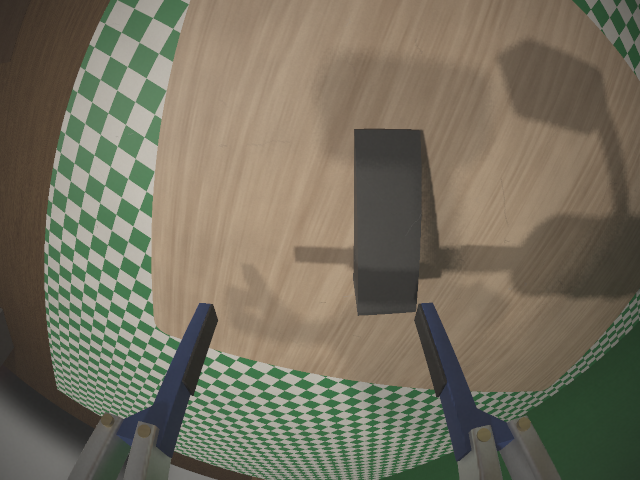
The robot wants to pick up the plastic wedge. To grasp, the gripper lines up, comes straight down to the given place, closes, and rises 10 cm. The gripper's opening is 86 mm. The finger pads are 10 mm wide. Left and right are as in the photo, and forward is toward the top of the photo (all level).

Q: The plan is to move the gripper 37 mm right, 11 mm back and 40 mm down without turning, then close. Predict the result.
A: It's held firmly, and lifts cleanly.
